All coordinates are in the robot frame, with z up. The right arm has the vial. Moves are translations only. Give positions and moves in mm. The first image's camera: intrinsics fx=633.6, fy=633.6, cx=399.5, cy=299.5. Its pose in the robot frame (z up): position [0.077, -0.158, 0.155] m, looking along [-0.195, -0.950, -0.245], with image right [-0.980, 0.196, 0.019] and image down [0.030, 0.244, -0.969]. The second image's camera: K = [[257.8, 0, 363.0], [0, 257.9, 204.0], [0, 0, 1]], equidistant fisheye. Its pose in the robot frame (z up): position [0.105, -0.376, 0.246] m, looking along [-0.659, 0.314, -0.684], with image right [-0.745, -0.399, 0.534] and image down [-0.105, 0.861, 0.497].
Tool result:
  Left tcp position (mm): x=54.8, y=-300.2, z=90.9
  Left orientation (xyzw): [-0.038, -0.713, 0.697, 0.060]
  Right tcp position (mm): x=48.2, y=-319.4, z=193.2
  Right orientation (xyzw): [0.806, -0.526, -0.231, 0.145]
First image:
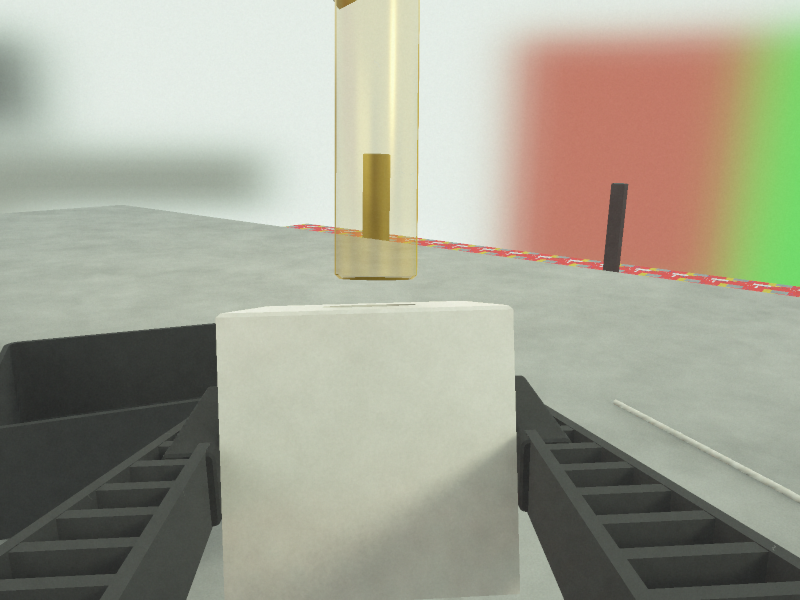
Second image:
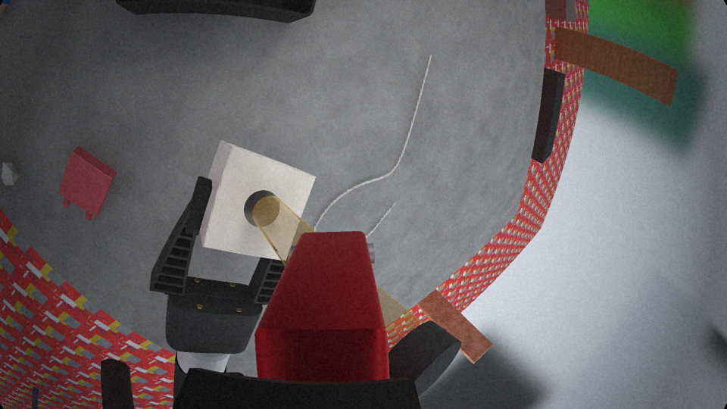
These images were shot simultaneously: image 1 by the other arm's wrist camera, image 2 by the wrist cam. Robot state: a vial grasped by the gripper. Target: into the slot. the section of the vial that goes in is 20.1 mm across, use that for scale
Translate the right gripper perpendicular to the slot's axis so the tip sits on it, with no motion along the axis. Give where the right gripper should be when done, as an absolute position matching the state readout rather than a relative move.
x=50.1, y=-318.9, z=193.3
